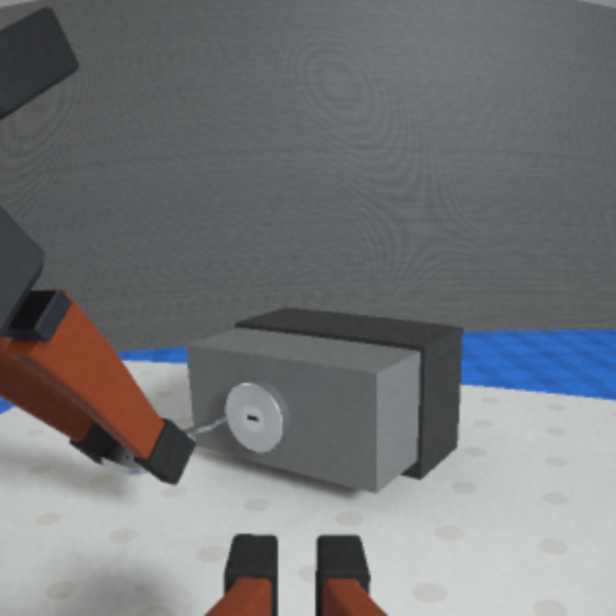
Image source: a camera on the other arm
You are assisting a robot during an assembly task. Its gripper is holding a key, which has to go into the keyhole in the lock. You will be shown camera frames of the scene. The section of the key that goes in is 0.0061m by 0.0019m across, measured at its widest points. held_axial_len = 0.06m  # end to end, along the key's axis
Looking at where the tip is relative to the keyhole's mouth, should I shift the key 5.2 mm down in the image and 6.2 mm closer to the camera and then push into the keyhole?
Not yet. Tilt the key's back end 4° closer to the camera, pivoting on its tip. Then make that move, and slide it straight in.

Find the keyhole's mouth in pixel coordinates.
(252, 418)

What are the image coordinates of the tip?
(225, 417)

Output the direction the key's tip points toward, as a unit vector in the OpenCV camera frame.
[0.62, -0.34, 0.71]

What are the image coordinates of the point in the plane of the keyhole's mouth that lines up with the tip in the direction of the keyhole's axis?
(238, 411)

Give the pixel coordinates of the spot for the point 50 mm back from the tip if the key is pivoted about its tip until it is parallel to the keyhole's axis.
(140, 458)

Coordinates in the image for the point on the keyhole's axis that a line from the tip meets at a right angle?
(240, 424)

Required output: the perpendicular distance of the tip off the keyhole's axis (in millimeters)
8.1 mm
